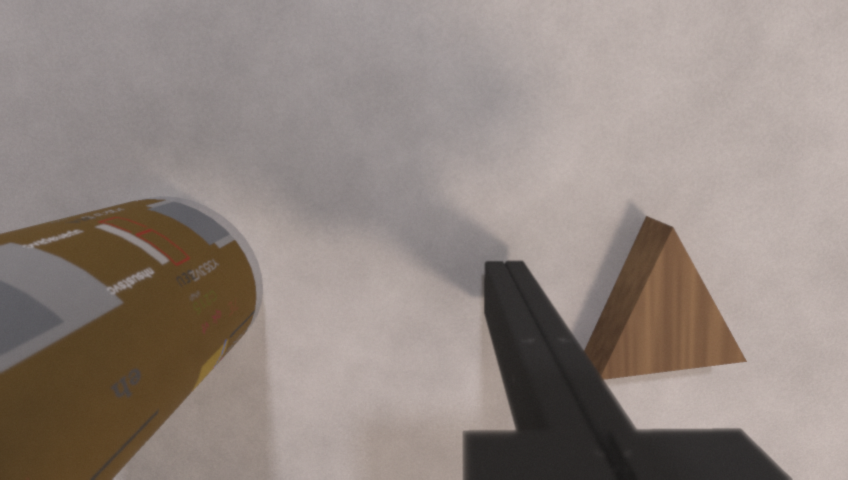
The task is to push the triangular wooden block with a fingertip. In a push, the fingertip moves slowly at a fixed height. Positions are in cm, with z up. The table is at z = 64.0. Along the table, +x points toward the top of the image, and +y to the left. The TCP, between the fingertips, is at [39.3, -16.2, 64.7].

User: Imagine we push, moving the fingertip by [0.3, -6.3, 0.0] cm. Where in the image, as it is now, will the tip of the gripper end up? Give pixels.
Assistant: [722, 280]

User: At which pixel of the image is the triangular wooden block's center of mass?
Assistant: [659, 315]

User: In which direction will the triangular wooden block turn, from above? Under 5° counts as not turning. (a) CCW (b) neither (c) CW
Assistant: c

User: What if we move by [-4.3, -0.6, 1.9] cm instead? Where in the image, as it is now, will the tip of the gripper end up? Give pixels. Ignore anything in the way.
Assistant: [526, 457]

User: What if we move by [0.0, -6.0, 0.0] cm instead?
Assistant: [711, 289]
